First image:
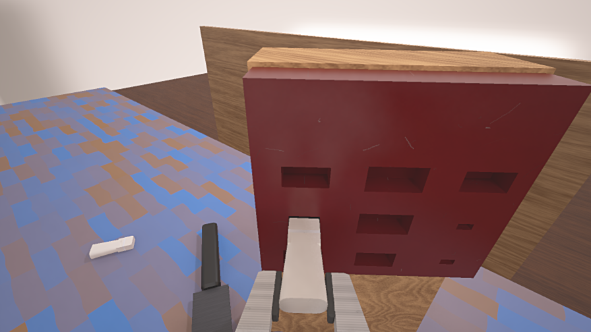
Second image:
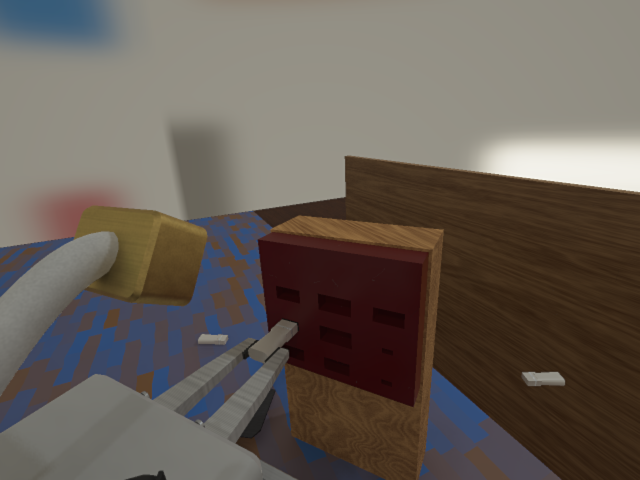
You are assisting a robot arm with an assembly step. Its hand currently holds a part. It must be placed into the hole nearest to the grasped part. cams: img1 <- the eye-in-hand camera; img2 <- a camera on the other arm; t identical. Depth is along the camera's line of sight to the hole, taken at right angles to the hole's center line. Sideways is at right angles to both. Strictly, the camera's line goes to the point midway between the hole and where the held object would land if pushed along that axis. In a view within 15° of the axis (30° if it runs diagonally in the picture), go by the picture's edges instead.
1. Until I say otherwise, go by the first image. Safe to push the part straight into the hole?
Yes. It's lined up and straight, so slide it straight in.
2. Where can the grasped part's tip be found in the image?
(304, 223)
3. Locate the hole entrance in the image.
(304, 222)
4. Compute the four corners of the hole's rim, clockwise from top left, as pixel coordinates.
(288, 215), (320, 216), (319, 228), (288, 227)
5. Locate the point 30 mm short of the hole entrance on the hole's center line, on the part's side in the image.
(303, 291)
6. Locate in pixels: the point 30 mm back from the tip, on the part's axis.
(303, 293)
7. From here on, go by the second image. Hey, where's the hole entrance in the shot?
(290, 324)
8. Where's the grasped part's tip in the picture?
(290, 325)
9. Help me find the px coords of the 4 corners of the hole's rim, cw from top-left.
(282, 318), (298, 322), (299, 331), (282, 326)
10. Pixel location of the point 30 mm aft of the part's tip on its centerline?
(262, 352)
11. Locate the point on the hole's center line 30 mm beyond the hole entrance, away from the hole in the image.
(262, 351)
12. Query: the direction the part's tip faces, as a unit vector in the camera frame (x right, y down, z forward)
[0.47, -0.31, 0.82]
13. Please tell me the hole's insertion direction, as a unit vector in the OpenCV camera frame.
[0.47, -0.31, 0.82]
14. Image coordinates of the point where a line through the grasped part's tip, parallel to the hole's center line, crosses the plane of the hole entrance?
(290, 324)
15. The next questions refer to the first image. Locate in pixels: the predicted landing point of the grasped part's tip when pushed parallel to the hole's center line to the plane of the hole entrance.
(304, 222)
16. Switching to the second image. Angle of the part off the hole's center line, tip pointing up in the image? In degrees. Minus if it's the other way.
0
